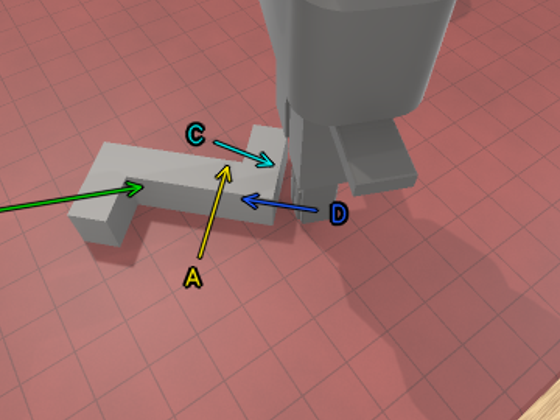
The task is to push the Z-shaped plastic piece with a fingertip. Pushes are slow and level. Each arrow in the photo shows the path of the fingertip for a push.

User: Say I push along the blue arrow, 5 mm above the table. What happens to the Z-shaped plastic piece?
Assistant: It slides along with almost no turn.
